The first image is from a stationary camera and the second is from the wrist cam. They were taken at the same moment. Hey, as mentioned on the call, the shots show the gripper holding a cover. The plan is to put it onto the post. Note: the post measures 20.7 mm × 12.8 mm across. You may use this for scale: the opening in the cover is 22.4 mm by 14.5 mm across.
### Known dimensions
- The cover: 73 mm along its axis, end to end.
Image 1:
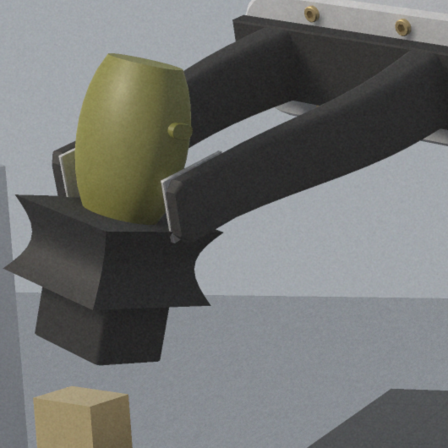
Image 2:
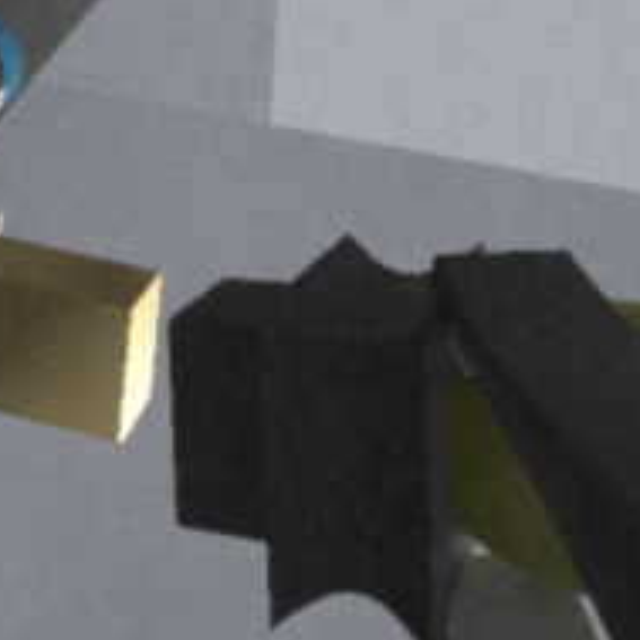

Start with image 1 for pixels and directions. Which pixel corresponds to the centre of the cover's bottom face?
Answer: (97, 347)
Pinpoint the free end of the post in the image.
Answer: (80, 396)
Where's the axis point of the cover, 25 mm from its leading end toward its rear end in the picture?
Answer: (113, 251)
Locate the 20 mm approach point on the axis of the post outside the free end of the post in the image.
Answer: (74, 317)
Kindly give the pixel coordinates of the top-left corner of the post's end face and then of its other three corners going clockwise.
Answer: (33, 397), (71, 386), (128, 394), (90, 406)
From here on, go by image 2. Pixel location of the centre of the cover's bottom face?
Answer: (202, 395)
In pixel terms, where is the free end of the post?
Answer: (141, 355)
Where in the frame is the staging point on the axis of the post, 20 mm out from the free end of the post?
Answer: (277, 388)
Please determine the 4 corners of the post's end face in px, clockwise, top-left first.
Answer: (161, 271), (148, 396), (120, 443), (132, 309)
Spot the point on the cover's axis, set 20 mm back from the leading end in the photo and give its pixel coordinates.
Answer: (345, 414)
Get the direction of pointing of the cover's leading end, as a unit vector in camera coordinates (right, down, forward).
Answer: [-0.92, 0.00, 0.40]
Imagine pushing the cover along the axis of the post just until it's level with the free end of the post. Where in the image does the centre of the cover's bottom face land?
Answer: (126, 377)
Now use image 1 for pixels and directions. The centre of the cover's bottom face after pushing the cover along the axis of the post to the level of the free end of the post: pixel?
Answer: (100, 390)
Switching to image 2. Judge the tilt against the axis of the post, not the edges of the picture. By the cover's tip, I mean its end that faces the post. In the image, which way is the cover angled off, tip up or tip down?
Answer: Tip down
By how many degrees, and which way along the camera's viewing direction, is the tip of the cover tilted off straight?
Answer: 13° away from the camera
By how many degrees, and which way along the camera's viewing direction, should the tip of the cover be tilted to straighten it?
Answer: 13° toward the camera
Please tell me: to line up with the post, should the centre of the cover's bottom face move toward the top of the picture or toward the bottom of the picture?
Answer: Up
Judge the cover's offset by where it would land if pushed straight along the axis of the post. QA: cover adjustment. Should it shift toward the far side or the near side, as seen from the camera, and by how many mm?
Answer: Far side, 6 mm
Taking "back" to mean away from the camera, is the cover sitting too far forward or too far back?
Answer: too far forward
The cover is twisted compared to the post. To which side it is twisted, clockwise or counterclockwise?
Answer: Clockwise
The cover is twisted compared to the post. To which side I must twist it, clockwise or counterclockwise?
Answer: Counterclockwise
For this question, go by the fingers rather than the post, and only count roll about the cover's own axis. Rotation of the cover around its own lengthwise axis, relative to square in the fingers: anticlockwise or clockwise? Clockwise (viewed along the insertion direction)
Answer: Clockwise
